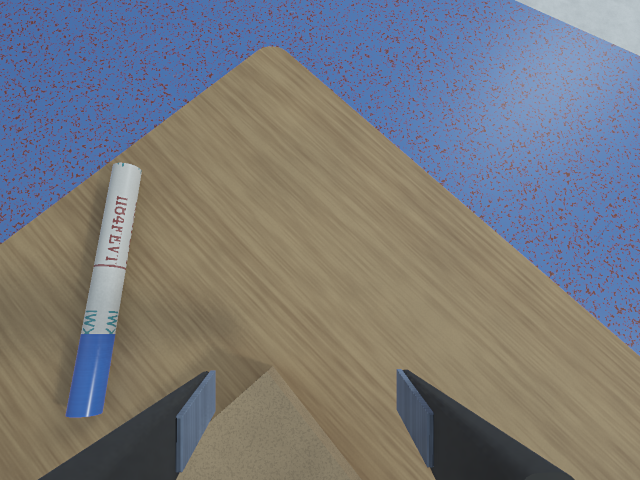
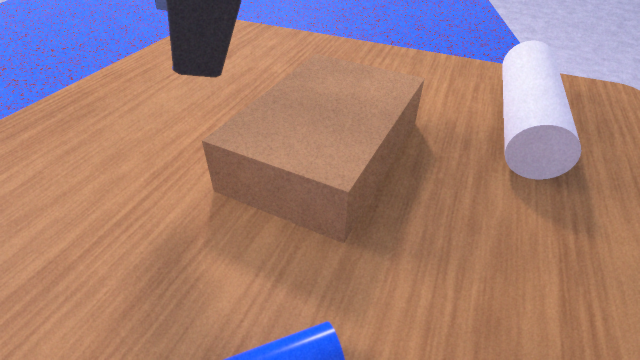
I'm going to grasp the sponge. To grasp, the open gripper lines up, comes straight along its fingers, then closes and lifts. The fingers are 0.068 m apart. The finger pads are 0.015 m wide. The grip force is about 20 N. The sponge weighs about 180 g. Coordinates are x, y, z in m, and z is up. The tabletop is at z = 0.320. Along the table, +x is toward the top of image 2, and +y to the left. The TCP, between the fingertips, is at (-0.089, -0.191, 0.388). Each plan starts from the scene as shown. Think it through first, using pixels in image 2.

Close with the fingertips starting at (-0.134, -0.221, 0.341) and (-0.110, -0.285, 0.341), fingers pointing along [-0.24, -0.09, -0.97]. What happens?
Open fingertips: (254, 197) and (403, 162)
Their height above the table: 0.021 m
Way in: clear.
The fingers overlap it by 0.011 m from their tips.
They meet a corner or a slope.
That's too steep for friction to hold.
Answer: It slips out as the fingers close.

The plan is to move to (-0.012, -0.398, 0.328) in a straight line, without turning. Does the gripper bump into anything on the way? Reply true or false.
Path of the gripper's tip: (183, 37) to (542, 89)
Height above the table: 0.068 m to 0.008 m
After 0.156 m, a finger hits the rod at (521, 107).
Answer: true
